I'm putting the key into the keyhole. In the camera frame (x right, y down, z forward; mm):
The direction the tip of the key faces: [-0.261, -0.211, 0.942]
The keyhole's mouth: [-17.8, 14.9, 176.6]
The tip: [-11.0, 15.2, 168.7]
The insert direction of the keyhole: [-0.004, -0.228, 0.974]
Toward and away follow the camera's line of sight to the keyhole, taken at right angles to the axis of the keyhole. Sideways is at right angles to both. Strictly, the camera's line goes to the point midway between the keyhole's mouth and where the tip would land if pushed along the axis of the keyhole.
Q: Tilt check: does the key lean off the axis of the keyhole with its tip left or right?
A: left
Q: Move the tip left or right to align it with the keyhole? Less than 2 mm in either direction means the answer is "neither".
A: left
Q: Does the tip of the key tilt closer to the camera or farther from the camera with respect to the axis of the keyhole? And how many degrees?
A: 4.3 degrees farther
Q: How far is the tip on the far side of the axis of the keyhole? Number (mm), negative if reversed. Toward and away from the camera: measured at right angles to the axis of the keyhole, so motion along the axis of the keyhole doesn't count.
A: -3.1
